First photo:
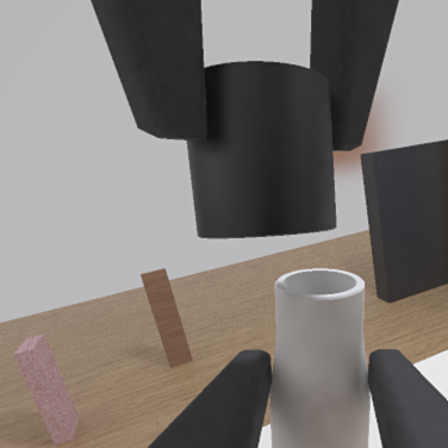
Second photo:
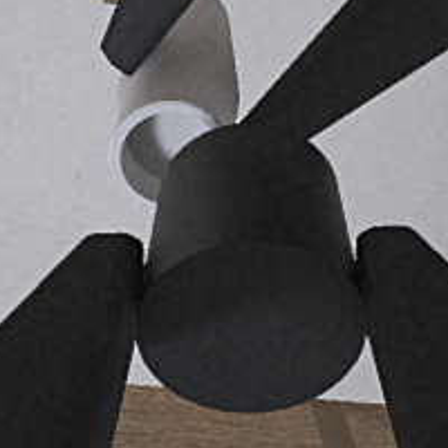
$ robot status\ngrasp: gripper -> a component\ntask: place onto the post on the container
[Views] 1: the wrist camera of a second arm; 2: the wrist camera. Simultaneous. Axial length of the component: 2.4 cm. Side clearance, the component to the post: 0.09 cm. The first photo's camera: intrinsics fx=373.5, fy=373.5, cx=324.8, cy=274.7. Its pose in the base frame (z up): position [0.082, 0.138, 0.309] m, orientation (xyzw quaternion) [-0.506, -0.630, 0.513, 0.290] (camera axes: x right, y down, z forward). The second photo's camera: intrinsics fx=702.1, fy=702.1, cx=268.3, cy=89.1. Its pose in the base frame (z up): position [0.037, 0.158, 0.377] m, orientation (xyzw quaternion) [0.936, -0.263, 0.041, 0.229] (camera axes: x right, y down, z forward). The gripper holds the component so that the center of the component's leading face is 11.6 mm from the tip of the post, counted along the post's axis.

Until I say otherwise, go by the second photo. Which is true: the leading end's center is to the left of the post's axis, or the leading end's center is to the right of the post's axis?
Right

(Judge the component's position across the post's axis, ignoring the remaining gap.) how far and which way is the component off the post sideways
11.0 mm right

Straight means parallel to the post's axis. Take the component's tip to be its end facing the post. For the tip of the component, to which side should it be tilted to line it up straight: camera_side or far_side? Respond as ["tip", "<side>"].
["tip", "far_side"]

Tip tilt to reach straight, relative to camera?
8° away from the camera.
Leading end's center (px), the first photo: (269, 232)
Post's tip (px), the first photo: (319, 281)
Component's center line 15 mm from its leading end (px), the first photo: (261, 145)
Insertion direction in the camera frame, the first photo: [0.00, 0.95, 0.31]
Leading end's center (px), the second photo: (249, 199)
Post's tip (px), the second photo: (171, 159)
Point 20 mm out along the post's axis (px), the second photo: (163, 226)
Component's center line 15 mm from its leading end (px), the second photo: (250, 275)
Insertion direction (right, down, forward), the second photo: [-0.09, -0.32, 0.95]
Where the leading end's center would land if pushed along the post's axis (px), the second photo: (244, 164)
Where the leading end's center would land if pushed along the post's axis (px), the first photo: (271, 292)

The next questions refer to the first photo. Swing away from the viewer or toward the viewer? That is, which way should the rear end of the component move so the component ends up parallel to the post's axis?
Toward

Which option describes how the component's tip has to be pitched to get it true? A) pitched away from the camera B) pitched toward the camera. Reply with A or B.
A
